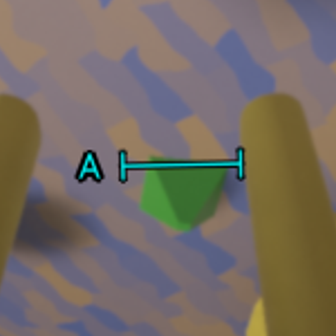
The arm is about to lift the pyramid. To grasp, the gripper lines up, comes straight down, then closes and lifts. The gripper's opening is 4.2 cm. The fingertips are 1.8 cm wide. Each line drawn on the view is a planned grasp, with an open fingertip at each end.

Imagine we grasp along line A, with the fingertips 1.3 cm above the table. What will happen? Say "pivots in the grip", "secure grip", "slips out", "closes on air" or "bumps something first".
closes on air
